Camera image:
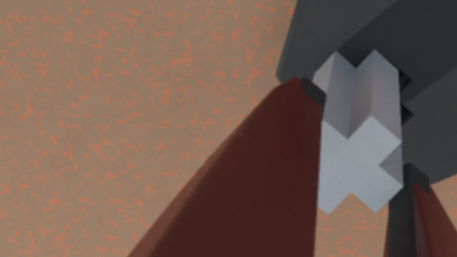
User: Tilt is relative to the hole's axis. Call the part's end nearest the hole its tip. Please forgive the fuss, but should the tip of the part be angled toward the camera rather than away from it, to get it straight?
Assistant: Yes
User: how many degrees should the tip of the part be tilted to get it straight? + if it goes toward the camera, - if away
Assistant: +5°
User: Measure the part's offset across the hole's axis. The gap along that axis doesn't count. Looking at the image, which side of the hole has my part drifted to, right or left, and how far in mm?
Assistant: Left, 4 mm
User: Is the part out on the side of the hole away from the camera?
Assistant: No
